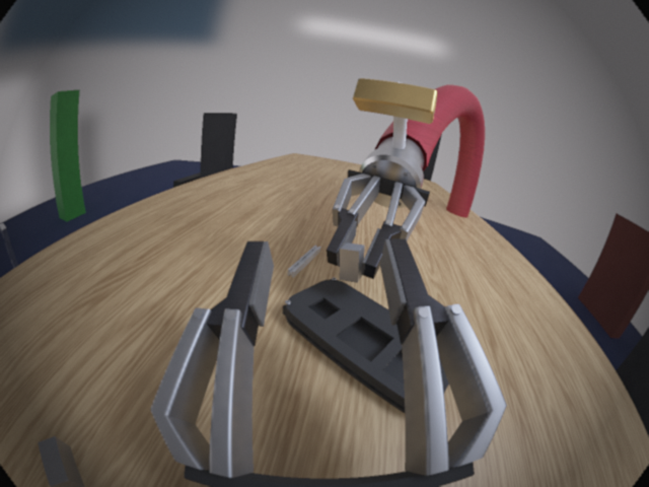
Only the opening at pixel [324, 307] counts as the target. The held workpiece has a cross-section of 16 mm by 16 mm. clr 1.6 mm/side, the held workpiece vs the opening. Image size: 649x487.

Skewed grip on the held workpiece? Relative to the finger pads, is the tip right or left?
Right
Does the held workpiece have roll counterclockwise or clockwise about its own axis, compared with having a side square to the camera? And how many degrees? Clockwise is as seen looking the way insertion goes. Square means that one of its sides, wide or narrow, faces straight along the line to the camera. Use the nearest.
17° clockwise
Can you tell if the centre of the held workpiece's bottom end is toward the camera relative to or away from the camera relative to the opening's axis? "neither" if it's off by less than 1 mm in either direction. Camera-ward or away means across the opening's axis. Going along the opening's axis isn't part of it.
Away
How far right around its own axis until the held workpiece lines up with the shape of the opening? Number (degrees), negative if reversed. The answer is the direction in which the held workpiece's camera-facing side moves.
-18
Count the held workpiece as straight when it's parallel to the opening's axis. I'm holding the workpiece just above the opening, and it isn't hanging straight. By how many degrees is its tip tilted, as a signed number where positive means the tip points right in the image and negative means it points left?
10°
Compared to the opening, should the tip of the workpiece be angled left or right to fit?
Left.
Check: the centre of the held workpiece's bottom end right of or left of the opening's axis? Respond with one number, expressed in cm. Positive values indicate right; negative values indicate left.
1.62
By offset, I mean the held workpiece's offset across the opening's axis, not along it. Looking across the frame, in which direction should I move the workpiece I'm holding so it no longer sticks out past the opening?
To the left.
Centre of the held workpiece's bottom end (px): (351, 277)
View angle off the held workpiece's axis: 64°
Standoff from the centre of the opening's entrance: 1.86 cm
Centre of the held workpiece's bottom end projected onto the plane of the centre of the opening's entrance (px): (347, 294)
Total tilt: 12°
